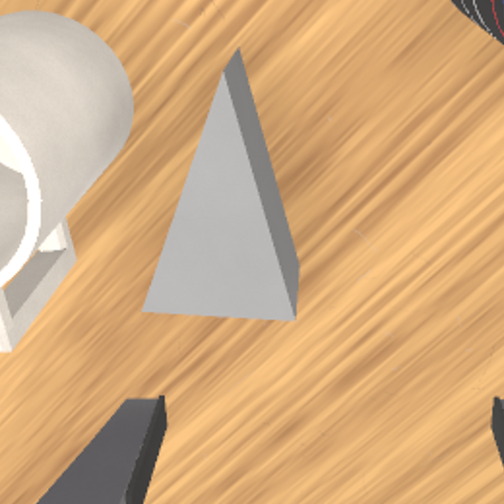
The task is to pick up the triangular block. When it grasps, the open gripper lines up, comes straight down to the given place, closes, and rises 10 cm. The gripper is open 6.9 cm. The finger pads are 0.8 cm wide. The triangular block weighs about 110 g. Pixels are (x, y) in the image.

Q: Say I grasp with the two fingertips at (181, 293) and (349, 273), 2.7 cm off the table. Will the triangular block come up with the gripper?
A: No
